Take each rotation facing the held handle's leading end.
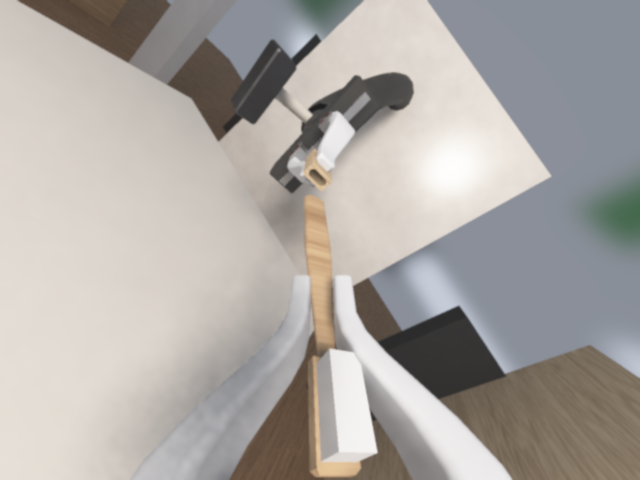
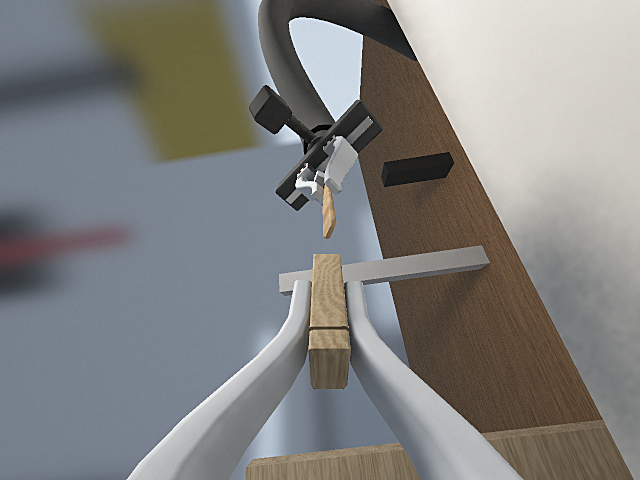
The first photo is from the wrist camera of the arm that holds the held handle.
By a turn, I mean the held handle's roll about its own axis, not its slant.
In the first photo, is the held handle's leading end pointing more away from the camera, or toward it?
Away

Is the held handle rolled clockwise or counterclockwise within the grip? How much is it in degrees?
Counterclockwise, 24°

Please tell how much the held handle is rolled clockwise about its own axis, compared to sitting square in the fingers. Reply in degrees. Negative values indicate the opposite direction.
-24

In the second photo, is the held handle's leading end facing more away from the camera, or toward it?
Toward
